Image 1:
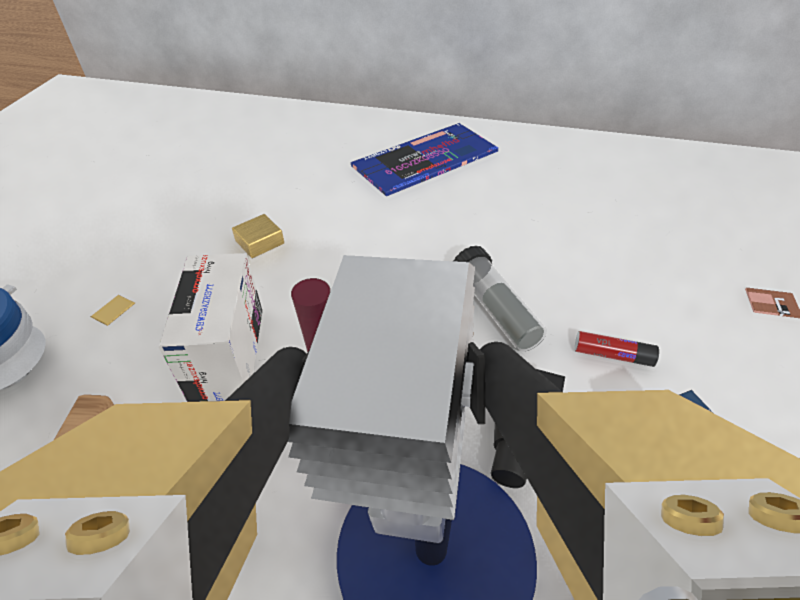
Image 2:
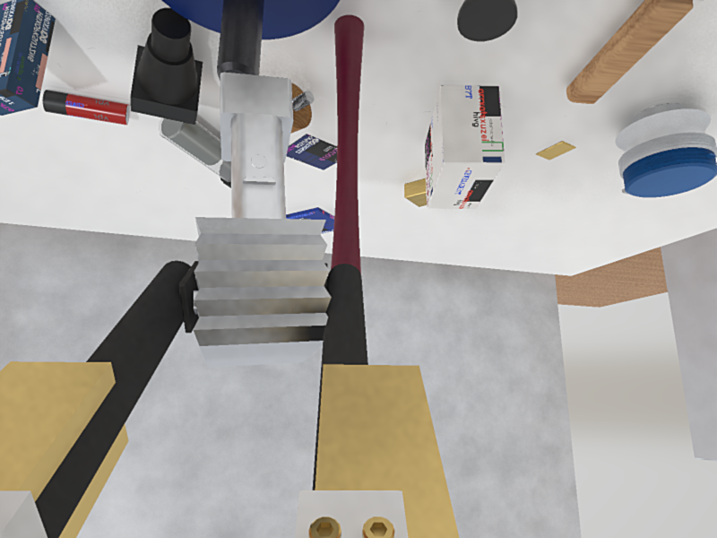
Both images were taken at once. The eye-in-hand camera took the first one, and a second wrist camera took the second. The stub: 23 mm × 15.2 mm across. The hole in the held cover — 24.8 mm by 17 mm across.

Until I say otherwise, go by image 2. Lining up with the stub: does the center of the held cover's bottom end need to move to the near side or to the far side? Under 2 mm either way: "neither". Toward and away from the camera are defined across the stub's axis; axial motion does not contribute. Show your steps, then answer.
Image 2: leading end at (254, 103), stub at (237, 84)
Image 1: leading end at (414, 493), stub at (435, 489)
Let g be the gap along the axis, d the offset away from image 2's camera, and s the offset to the right in image 2
s ≈ 7.1 mm
In image 2 it looks 5.7 mm out along the axis: 0.82 g + 0.57 d - 0.01 s = 5.7
In image 1 it looks -2.5 mm out along the axis: 0.42 g + 0.91 d + 0.06 s = -2.5
Solving: g = 13.7 mm, d = -9.5 mm
So: far side
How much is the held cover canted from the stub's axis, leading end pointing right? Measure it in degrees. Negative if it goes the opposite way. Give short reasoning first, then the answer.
Leading end at (254, 103)
50 mm back along its center line: (257, 221)
If it were straight, that would be at (246, 223)
The difference has a component of 10.8 px right
At about 2.83 px/mm, that's 10.8 / 2.83 = 3.8 mm
Its rear end leans asin(3.8 / 50) = 4° that way, so its leading end points left
So: -4
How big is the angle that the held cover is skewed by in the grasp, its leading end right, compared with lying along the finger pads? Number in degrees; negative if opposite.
-5
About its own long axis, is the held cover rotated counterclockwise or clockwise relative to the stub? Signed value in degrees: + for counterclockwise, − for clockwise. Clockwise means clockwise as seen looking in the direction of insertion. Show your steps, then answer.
Across its leading end, its midline runs from (220, 100) to (287, 105)
Matched to the stub, that would run from (221, 104) to (287, 101)
So it's rolled about 12° clockwise
So: -12
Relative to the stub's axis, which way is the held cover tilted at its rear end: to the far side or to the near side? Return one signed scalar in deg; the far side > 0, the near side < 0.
-3
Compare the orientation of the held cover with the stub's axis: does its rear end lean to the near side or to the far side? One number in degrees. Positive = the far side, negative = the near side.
-3
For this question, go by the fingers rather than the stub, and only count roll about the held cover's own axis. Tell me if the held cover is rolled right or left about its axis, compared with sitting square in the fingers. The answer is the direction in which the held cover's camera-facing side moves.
right
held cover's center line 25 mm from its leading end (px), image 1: (409, 464)
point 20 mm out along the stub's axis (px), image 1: (437, 465)
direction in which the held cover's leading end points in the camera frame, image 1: [0.09, 0.66, 0.74]
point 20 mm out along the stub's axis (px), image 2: (234, 127)
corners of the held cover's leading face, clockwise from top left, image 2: (219, 71), (292, 78), (283, 129), (221, 125)
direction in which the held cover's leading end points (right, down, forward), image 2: [-0.08, -0.95, 0.29]
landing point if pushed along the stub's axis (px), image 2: (256, 73)
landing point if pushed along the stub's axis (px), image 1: (414, 508)
